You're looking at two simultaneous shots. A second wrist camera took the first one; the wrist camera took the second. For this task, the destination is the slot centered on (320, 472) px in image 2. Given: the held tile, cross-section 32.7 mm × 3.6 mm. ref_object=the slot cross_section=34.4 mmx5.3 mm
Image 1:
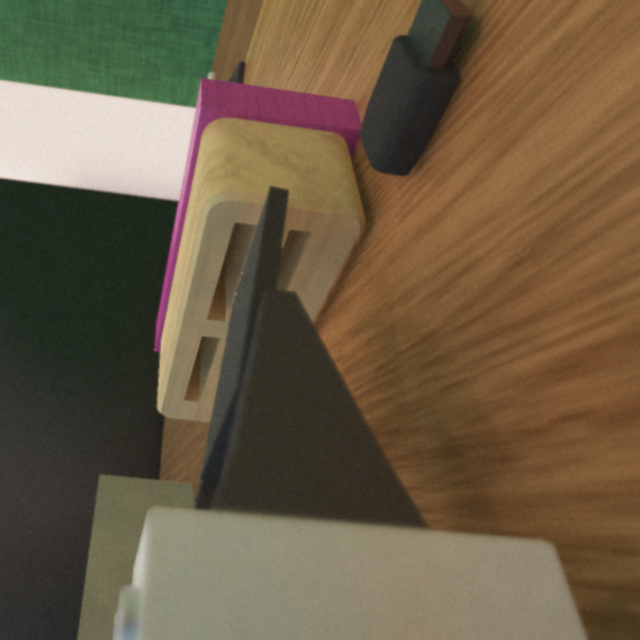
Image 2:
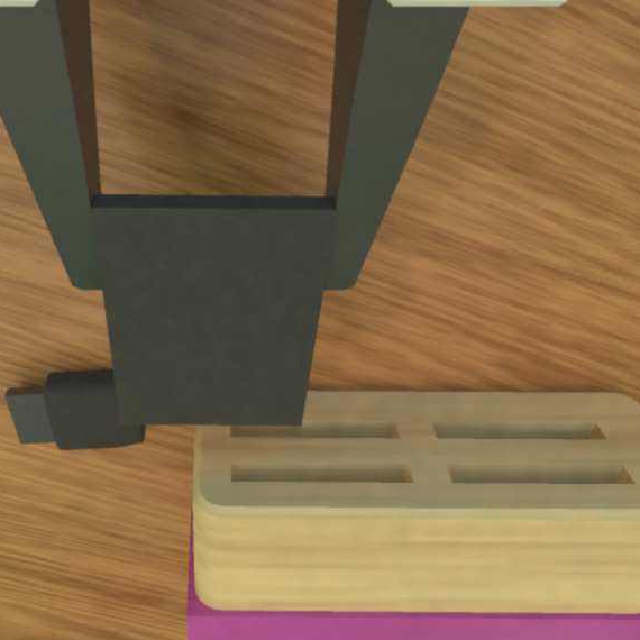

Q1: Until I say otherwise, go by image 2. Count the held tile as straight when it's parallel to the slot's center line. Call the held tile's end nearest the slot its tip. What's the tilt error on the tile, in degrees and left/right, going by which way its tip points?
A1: 2° left
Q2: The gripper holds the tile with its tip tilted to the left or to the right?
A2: The tip is tilted to the left.
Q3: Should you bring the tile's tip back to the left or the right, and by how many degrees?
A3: The right, 2°
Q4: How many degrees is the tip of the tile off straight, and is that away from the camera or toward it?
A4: 9°, away from the camera
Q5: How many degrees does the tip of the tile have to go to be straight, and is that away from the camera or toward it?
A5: 9°, toward the camera
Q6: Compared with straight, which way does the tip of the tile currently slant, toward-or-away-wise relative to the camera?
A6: Away from the camera
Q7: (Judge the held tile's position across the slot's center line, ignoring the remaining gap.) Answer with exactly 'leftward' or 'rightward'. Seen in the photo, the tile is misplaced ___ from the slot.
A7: leftward
